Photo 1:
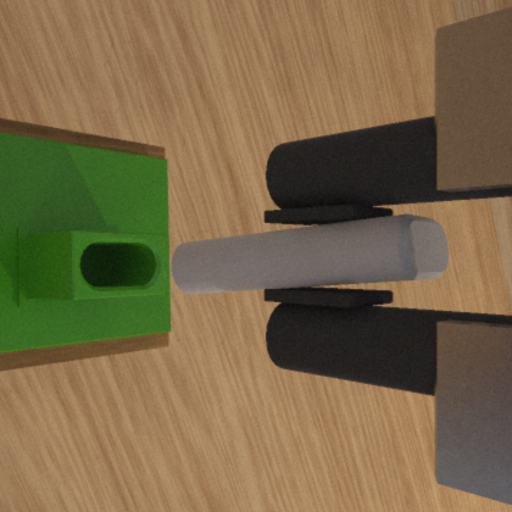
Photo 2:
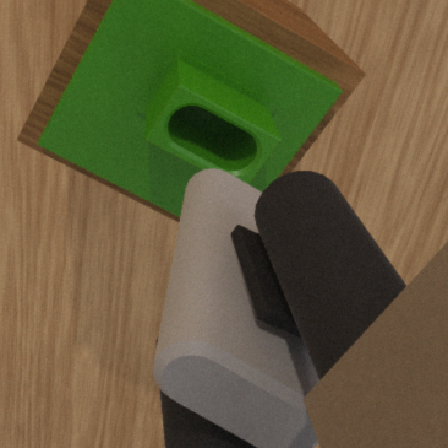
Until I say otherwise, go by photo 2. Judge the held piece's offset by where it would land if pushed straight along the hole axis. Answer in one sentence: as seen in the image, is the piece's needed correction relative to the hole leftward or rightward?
Its needed correction is leftward.
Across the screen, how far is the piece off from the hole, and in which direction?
2.9 mm to the right
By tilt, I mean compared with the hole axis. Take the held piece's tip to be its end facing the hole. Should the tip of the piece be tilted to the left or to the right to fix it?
The tip should be tilted to the left.
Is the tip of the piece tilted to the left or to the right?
The tip is tilted to the right.
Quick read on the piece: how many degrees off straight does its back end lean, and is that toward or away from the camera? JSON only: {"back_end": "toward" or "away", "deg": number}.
{"back_end": "toward", "deg": 2}
